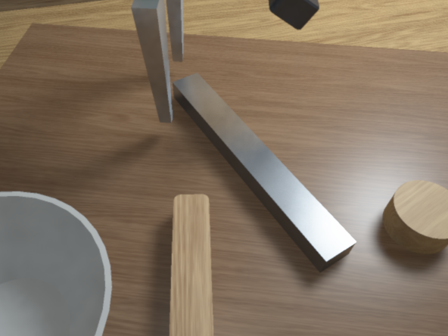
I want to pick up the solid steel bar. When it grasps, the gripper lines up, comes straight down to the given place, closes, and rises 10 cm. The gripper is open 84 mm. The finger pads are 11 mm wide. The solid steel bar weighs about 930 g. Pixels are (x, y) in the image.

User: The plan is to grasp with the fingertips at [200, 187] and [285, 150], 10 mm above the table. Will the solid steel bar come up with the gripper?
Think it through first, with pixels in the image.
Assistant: Way in: clear.
The fingers overlap it by 9 mm from their tips.
Width at the pads: 28 mm
Once gripped, the pads press on it head-on.
Weight: about 930 g
Center of mass: [248, 156], 9 mm horizontally from the middle of where it's gripped
The pads can hold that.
Answer: Yes
